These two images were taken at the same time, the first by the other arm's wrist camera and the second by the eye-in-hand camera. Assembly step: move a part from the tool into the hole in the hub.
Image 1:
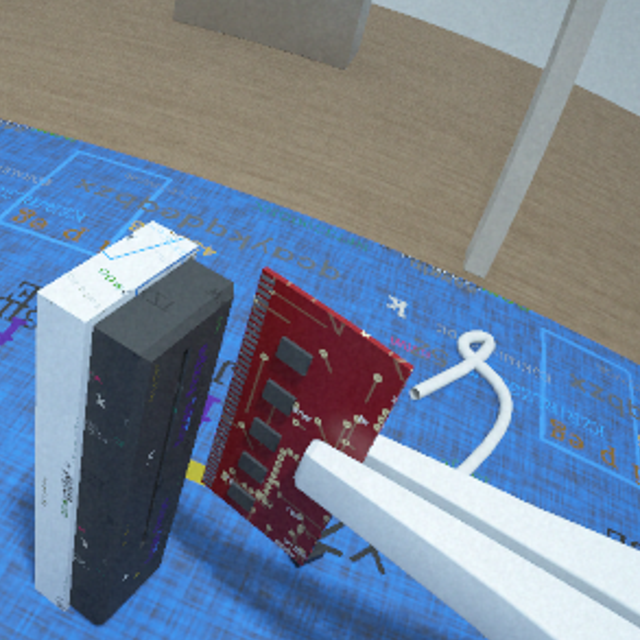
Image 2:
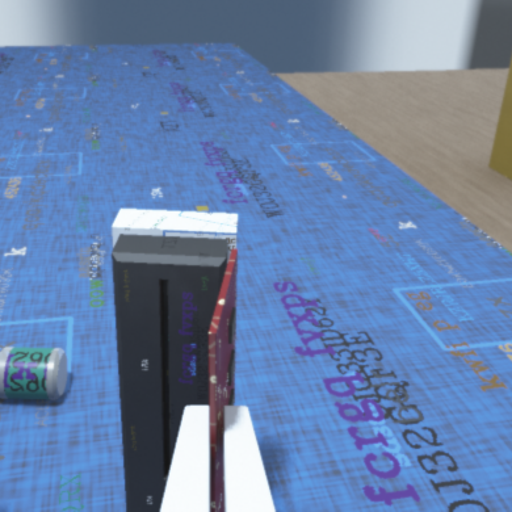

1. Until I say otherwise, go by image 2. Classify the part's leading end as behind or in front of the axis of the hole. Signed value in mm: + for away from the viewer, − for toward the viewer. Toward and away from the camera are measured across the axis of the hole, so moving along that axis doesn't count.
-16
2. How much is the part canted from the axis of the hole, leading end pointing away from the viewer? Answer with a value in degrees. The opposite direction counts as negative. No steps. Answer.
-1
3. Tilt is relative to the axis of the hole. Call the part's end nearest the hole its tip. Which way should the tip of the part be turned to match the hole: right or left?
Left
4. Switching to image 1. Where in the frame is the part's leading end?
(229, 389)
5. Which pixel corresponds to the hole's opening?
(162, 463)
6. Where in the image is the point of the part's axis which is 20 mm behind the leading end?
(289, 436)
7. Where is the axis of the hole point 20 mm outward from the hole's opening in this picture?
(225, 508)
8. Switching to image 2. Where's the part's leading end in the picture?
(232, 363)
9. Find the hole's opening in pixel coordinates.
(165, 387)
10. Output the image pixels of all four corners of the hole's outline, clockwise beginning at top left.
(160, 284), (167, 284), (170, 476), (164, 475)
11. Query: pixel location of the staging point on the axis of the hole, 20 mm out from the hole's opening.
(156, 435)
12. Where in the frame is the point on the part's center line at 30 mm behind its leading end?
(218, 437)
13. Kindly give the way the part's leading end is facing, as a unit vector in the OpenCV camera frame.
[0.16, -0.39, 0.90]
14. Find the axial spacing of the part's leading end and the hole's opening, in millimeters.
3 mm
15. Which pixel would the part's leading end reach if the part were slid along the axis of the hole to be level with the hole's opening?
(233, 356)
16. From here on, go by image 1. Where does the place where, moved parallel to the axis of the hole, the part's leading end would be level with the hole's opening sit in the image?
(219, 383)
